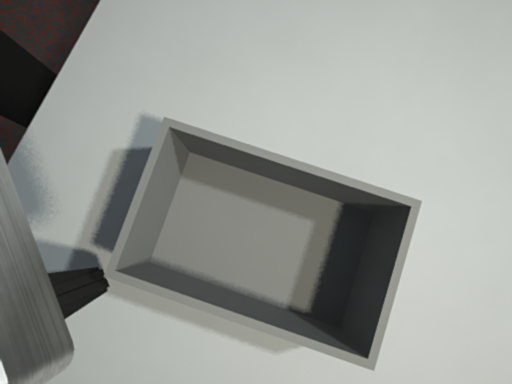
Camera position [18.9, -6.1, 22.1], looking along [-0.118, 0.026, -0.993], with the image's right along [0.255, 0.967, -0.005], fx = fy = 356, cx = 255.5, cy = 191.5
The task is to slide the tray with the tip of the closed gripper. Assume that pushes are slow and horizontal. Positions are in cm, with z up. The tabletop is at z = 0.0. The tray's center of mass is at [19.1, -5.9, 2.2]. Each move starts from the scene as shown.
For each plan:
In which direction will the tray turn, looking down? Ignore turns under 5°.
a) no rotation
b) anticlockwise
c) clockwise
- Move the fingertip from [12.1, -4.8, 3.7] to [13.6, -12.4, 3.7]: b
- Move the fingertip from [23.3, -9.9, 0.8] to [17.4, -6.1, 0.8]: c
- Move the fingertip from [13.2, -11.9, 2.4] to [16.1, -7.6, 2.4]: c
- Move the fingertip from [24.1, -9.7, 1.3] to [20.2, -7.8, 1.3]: c
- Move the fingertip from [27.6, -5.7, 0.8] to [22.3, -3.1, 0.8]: b
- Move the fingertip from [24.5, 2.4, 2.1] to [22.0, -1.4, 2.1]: a
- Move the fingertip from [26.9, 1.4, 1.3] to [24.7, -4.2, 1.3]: c
